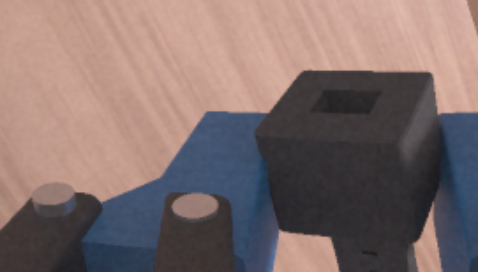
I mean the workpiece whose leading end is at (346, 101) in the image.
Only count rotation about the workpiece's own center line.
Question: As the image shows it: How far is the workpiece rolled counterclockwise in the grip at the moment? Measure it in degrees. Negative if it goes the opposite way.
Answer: -18
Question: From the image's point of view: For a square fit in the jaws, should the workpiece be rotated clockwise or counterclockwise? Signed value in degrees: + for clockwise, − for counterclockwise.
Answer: -18
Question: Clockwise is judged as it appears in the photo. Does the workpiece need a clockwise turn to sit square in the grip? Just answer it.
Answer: No
